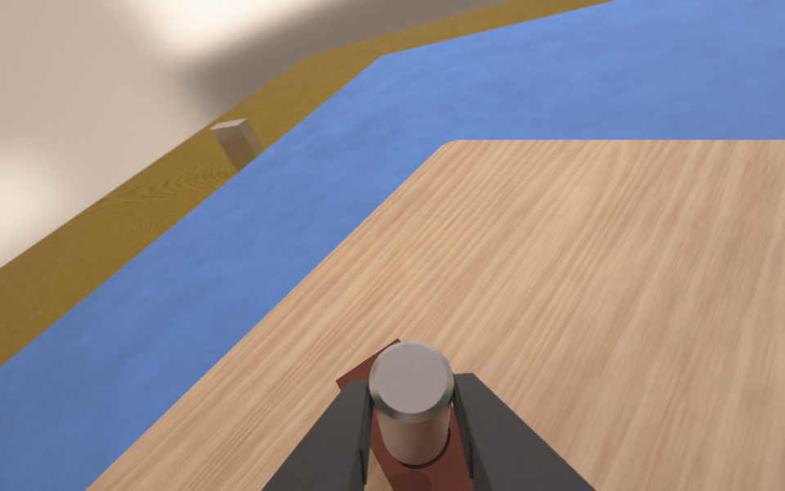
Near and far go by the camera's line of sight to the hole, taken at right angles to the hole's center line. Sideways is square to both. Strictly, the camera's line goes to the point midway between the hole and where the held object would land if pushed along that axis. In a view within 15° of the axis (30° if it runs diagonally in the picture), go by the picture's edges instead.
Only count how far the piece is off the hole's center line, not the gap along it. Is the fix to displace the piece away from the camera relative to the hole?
Yes

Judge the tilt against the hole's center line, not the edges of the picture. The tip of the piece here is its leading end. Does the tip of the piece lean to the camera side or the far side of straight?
It leans to the far side, by 22°.

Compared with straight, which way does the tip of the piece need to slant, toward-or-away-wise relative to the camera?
Toward the camera

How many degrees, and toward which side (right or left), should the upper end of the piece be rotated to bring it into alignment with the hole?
8° to the left

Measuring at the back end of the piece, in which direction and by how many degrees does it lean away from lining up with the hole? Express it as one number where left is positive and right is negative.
-8°

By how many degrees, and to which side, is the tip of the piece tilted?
8° to the left
